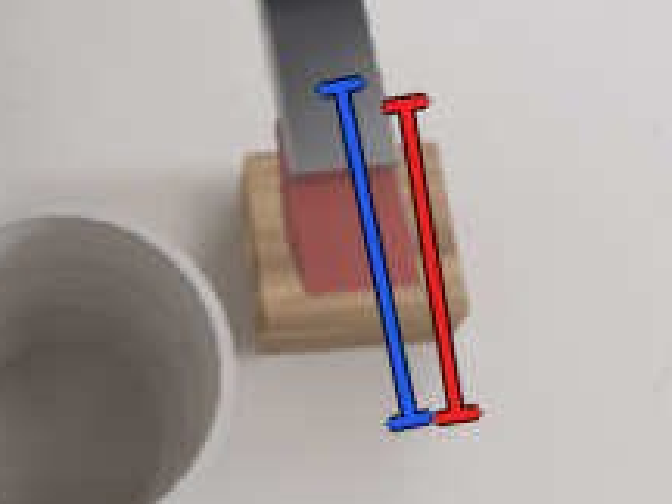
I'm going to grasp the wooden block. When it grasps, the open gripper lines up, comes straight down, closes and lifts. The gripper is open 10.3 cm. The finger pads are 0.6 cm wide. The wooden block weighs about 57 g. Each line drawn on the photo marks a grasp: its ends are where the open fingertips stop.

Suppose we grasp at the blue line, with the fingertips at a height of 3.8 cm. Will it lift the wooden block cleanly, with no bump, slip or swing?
No
